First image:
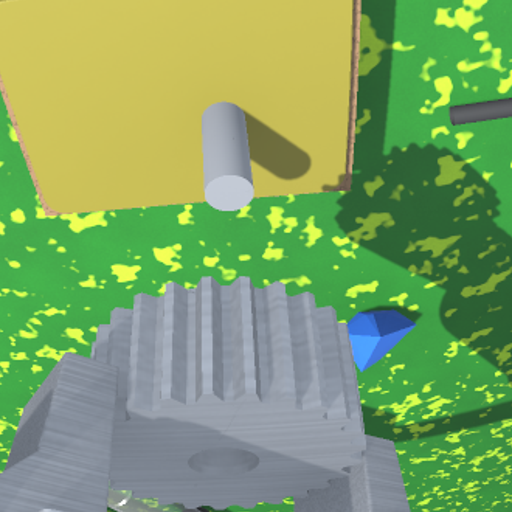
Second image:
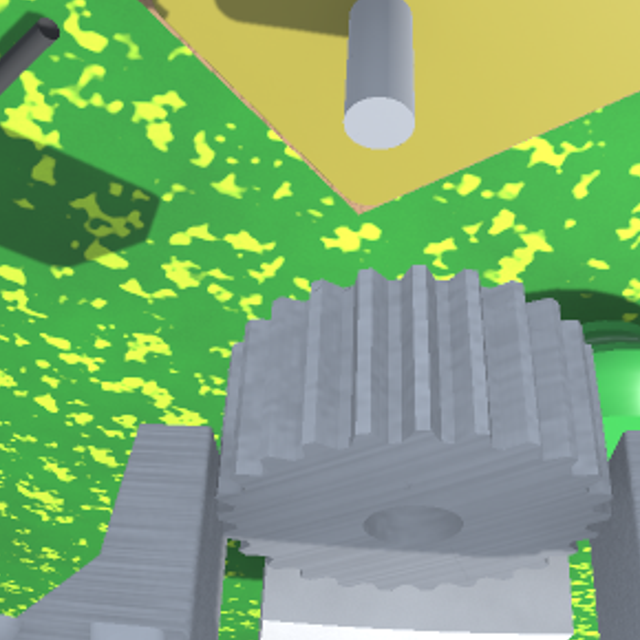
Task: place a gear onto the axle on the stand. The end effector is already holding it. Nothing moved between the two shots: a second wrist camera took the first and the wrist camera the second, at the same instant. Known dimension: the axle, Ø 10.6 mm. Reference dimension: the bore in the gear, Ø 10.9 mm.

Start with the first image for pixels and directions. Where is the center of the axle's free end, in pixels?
[229, 193]

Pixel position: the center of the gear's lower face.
[221, 358]

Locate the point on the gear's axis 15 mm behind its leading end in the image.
[223, 439]

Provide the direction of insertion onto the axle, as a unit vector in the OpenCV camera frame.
[0.02, -0.75, 0.67]

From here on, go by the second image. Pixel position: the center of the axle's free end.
[379, 123]

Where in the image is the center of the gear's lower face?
[411, 379]

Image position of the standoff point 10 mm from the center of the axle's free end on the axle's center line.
[378, 172]

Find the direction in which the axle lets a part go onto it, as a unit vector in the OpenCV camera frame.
[0.04, -0.75, 0.66]

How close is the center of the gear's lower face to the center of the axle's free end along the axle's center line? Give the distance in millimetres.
43.2 mm

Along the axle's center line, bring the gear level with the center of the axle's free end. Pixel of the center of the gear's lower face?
[408, 129]

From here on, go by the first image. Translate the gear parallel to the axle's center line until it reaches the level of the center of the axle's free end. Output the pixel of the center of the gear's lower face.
[213, 183]

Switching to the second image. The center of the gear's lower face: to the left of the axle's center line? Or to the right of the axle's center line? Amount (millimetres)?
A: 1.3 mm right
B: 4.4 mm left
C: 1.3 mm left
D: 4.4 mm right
D

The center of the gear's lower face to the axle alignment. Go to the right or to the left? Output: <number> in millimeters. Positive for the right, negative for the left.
-4.4

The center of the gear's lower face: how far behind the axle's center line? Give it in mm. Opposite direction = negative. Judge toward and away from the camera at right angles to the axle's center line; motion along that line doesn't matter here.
1.1

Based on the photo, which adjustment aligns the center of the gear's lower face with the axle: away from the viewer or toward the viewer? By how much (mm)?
Toward, 1.1 mm
